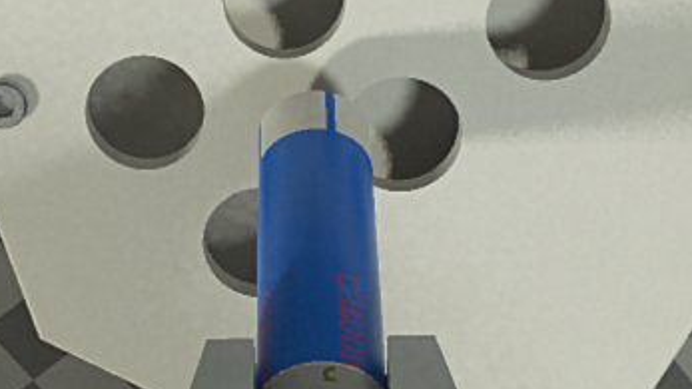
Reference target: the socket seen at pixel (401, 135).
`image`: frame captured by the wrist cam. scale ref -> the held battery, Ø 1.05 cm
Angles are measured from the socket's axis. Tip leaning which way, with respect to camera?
Toward the camera.
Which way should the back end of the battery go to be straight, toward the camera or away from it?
Toward the camera, by 21°.
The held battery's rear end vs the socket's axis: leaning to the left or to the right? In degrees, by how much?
Left, 3°
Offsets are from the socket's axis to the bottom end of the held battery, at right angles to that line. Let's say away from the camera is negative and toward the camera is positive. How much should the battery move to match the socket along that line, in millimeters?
-3 mm
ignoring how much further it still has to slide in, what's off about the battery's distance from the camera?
it's too close
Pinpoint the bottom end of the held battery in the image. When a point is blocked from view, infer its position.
x=314, y=131
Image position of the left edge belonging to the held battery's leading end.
x=261, y=137
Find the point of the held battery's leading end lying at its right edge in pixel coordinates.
x=367, y=126
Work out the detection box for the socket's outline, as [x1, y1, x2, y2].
[340, 77, 462, 191]
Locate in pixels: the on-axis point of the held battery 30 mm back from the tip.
x=320, y=364
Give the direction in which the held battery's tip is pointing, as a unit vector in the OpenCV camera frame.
[0.05, -0.62, 0.78]
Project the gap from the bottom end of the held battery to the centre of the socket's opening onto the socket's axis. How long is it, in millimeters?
5 mm
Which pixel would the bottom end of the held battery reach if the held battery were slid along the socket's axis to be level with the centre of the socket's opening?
x=313, y=115
